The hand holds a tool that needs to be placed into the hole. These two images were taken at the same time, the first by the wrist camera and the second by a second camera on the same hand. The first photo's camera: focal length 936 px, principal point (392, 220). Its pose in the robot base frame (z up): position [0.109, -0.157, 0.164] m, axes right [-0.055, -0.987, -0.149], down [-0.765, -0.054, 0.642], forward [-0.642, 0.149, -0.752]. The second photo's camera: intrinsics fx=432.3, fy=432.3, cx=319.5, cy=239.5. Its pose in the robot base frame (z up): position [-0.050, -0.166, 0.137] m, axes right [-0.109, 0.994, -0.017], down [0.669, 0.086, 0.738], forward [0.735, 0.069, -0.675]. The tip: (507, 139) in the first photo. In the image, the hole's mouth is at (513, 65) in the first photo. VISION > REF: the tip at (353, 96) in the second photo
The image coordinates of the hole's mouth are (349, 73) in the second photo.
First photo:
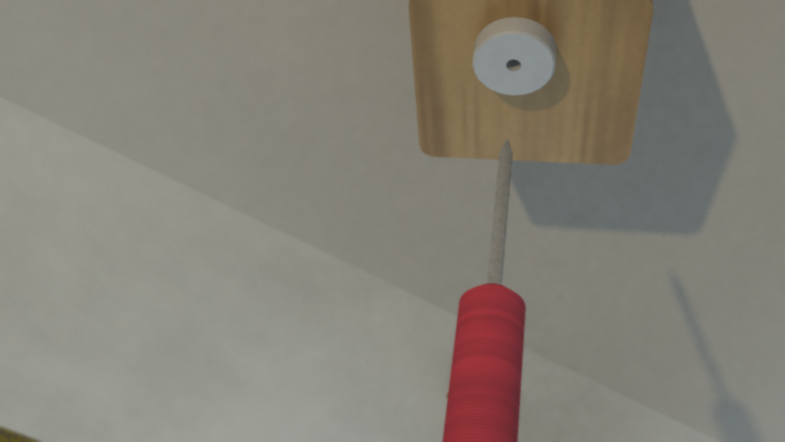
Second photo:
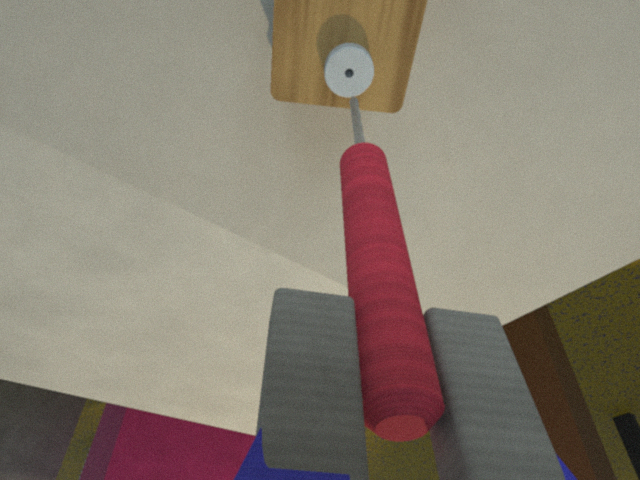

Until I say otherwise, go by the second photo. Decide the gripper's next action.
It's lined up and straight, so push it straight in.
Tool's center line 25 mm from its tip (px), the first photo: (497, 245)
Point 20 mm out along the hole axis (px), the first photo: (507, 137)
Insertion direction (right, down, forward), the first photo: [0.14, -0.75, 0.64]
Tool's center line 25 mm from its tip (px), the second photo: (359, 137)
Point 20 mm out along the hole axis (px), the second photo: (353, 96)
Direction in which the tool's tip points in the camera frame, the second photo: [0.00, -0.64, 0.77]
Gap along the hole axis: 20 mm
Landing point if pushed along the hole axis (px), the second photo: (349, 72)
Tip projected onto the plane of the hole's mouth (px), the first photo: (513, 65)

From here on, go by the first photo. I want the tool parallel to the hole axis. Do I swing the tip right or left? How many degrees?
0.2 deg left
